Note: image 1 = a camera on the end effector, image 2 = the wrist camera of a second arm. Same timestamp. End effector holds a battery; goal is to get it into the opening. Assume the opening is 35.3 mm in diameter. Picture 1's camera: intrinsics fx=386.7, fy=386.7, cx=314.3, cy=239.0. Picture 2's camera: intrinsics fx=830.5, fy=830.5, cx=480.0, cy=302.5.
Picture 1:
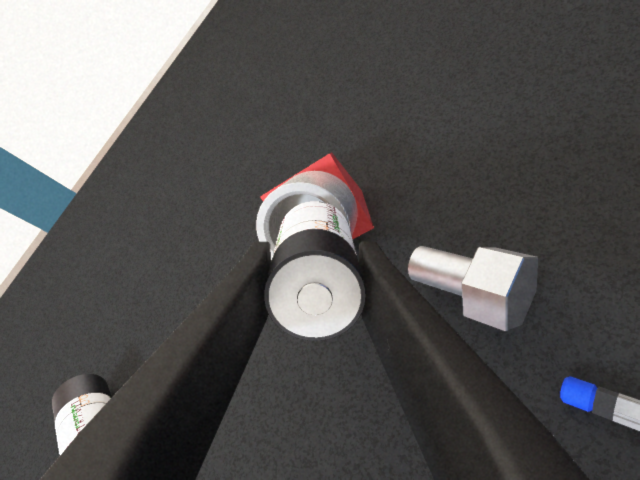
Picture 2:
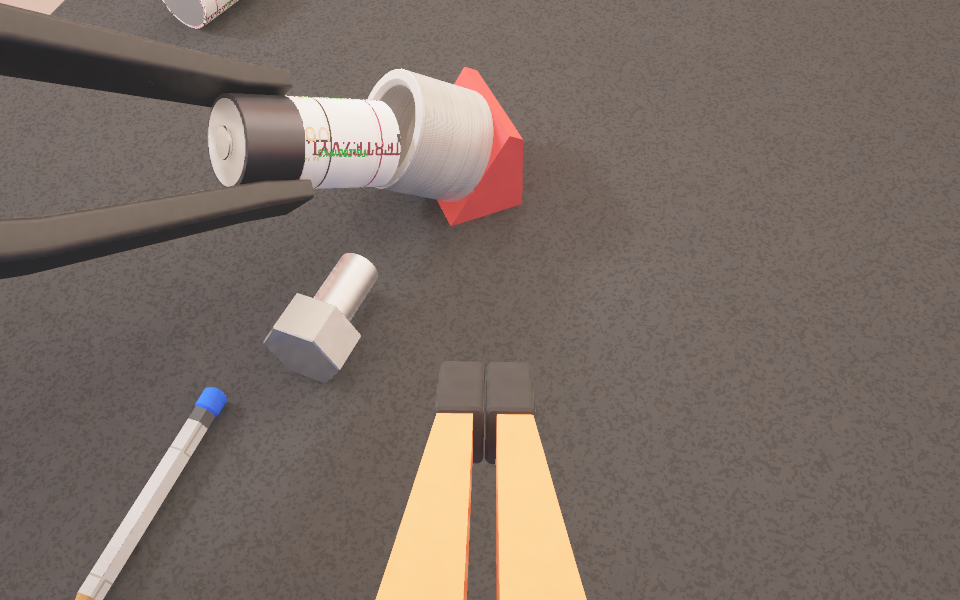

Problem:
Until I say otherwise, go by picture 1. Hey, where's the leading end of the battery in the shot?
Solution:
(314, 235)

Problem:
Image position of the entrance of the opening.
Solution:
(302, 230)

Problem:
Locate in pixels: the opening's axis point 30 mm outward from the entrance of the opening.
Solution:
(285, 252)

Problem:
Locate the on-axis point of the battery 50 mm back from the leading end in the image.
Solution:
(314, 282)

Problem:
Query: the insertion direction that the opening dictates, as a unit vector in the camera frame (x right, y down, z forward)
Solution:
[0.20, -0.33, 0.92]

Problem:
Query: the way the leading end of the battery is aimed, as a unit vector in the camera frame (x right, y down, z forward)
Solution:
[0.00, -0.34, 0.94]

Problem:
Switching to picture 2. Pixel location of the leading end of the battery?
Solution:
(376, 143)

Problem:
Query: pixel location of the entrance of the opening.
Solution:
(387, 128)

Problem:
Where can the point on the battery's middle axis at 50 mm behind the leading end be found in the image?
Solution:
(256, 142)

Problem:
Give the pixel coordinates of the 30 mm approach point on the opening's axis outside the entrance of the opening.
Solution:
(318, 111)

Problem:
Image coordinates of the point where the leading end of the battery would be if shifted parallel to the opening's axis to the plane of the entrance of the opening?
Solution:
(387, 146)

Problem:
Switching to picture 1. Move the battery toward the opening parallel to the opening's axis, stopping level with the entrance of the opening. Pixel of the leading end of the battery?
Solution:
(316, 231)

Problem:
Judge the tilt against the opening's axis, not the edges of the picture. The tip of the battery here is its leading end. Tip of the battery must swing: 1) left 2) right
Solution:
2

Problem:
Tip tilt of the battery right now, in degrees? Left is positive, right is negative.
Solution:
+11°

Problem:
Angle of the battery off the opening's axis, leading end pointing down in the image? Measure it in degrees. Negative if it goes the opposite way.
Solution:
-1
